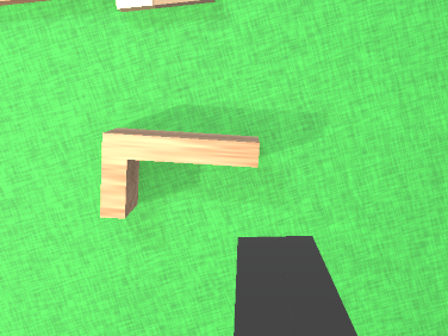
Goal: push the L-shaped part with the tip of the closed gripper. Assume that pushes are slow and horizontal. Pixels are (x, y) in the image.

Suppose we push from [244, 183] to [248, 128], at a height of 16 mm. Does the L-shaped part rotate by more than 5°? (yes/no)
yes
